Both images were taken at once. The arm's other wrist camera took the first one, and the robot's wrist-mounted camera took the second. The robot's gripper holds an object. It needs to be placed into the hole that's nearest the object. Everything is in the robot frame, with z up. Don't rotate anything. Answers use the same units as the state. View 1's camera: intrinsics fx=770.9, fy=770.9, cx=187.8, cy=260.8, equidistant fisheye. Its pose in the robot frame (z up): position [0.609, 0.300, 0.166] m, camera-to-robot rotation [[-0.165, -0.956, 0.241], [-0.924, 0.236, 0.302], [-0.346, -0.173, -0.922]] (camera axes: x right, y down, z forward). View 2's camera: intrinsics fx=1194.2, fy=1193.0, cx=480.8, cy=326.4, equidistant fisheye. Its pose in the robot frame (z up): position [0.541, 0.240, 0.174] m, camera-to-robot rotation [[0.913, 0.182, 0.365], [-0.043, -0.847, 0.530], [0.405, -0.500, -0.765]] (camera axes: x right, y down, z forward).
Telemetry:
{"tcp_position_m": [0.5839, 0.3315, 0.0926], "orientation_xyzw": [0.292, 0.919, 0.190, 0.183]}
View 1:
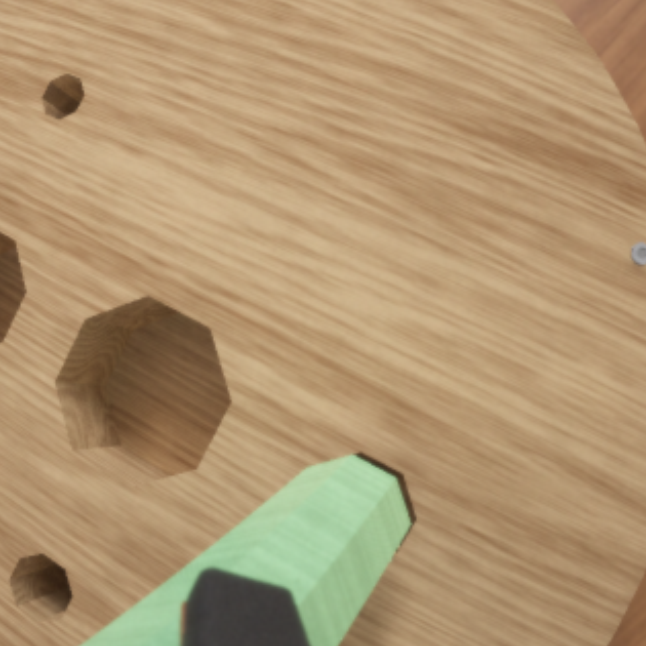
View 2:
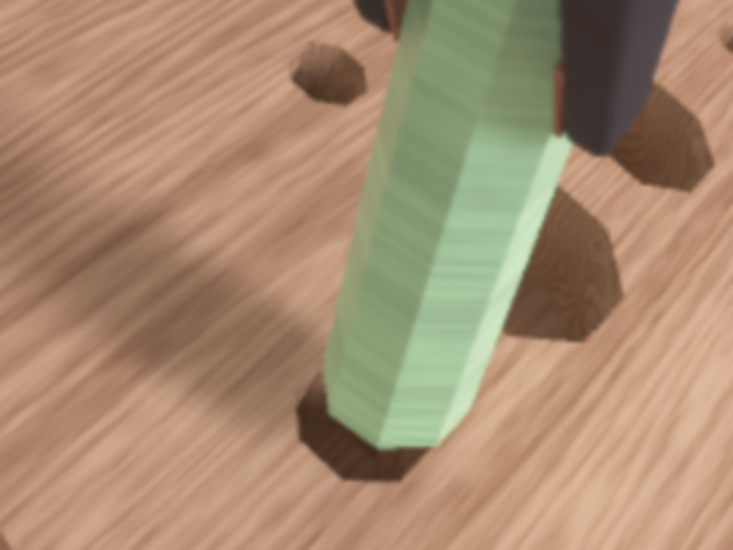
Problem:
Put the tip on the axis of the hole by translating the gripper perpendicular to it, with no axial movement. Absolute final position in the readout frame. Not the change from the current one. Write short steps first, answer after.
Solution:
Now at [0.5839, 0.3315, 0.0926]
Move by [-0.0011, 0.0006, 0.0000]
x: 0.5839 - 0.0011 = 0.5828
y: 0.3315 + 0.0006 = 0.3321
z: 0.0926 + 0.0000 = 0.0926
Final answer: [0.5828, 0.3321, 0.0926]

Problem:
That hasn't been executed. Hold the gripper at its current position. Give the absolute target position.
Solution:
[0.5839, 0.3315, 0.0926]
